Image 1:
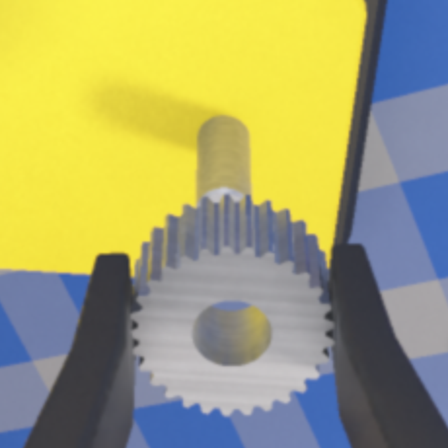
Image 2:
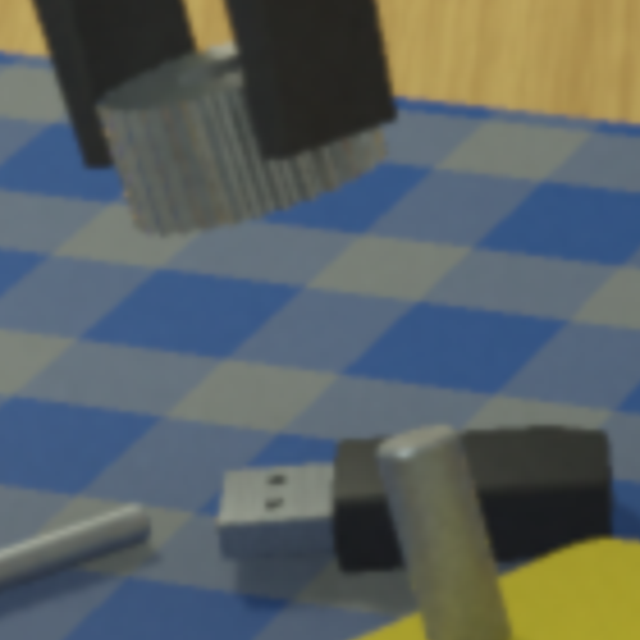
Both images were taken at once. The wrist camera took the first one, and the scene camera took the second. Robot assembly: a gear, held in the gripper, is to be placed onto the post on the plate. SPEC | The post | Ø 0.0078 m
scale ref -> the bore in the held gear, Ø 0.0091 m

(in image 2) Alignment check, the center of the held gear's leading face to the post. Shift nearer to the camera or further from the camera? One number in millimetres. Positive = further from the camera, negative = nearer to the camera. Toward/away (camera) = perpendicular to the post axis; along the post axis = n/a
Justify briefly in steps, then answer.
Image 2: leading end at [262, 189], post at [416, 438]
Image 1: leading end at [231, 279], post at [223, 214]
Let g be the gap along the axis, d the offset away from image 2's camera, and s the offset to the right in image 2
s ≈ -7.4 mm
In image 2 it looks 24.9 mm out along the axis: 0.97 g + 0.23 d = 24.9
In image 1 it looks 0.9 mm across the axis (right is positive): 0.83 d - 0.55 s = 0.9
Solving: g = 26.6 mm, d = -3.8 mm
Answer: 3.8
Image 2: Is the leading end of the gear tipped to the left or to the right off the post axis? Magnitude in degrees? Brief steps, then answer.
Leading end at [262, 189]
10 mm back along its center line: [228, 83]
If it were straight, that would be at [232, 81]
The difference has a component of 4.8 px to the left
At about 11.42 px/mm, that's 4.8 / 11.42 = 0.4 mm
Its tail end leans asin(0.4 / 10) = 2° that way, so its leading end points to the right
Answer: Right, 2°
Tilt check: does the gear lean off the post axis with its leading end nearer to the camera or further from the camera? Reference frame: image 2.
Further
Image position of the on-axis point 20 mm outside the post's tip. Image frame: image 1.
[224, 302]
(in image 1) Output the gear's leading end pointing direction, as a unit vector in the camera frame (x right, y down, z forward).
[0.00, -0.56, 0.83]
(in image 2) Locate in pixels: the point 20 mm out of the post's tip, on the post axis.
[359, 228]
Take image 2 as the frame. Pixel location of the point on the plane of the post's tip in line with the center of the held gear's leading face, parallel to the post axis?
[339, 469]
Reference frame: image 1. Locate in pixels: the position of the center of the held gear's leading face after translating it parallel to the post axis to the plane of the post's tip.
[230, 162]
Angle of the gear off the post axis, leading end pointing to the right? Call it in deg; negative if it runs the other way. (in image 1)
0
